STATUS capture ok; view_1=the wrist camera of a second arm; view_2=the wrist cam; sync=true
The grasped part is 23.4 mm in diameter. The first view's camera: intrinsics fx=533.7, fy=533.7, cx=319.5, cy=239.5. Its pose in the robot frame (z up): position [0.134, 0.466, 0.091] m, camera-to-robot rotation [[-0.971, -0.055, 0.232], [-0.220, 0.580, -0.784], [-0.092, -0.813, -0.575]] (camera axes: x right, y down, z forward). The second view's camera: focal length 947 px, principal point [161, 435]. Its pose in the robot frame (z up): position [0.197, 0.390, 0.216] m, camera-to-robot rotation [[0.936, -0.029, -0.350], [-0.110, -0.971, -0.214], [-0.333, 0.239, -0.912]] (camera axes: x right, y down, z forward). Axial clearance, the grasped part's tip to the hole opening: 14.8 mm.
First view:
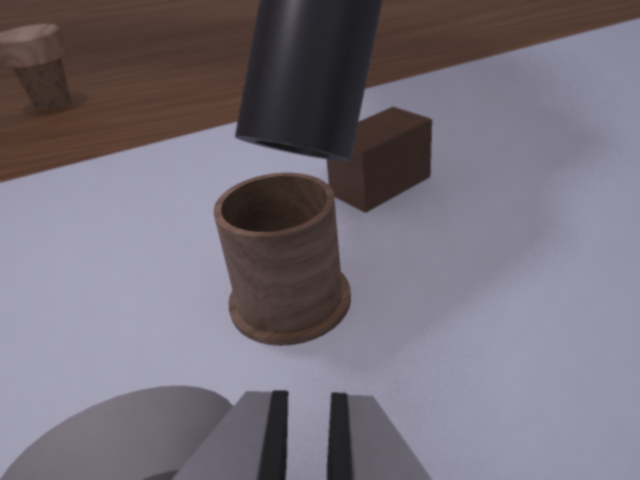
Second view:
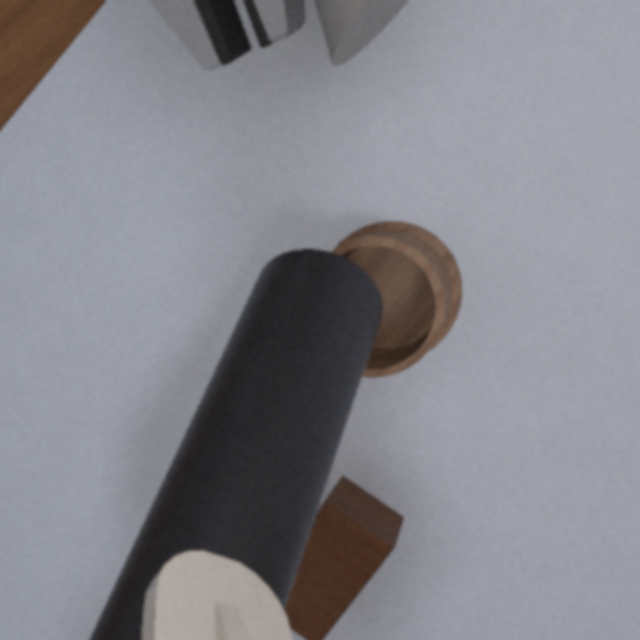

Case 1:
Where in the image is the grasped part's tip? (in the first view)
[293, 149]
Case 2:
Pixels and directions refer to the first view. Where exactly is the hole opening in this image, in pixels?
[273, 201]
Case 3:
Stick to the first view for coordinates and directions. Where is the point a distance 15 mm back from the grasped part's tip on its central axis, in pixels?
[307, 74]
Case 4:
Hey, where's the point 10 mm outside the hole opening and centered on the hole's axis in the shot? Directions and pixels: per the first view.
[267, 161]
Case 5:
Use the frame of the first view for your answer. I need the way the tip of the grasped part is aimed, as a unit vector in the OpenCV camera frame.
[-0.19, 0.98, 0.08]
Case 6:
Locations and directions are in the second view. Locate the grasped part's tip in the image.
[318, 300]
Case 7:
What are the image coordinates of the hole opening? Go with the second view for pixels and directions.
[371, 308]
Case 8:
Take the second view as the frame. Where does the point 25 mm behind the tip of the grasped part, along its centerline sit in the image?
[278, 399]
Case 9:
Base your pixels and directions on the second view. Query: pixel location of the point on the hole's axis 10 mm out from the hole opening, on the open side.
[364, 315]
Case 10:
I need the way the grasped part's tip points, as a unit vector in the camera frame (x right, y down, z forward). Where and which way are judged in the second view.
[0.36, -0.73, 0.58]
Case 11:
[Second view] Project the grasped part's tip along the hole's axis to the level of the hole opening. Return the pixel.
[332, 292]
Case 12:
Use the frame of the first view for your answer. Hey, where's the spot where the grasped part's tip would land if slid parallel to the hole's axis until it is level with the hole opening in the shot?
[301, 211]
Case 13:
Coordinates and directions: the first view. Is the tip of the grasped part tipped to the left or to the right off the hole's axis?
Left
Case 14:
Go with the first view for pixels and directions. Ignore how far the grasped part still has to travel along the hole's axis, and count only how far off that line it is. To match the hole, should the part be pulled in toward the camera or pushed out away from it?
Pushed out
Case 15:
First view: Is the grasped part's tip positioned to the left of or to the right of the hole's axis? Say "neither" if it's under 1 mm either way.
Right
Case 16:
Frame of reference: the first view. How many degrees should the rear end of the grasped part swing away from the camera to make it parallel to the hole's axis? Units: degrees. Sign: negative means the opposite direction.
-29.4
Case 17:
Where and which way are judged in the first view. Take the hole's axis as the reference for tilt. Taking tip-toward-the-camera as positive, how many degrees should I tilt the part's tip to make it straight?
-29.4 degrees
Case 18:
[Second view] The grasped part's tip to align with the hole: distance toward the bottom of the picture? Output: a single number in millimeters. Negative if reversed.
2.8
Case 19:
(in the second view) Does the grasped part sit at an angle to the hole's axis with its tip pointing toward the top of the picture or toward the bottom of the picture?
Up
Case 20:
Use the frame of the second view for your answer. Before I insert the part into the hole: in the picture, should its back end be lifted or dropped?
Lifted
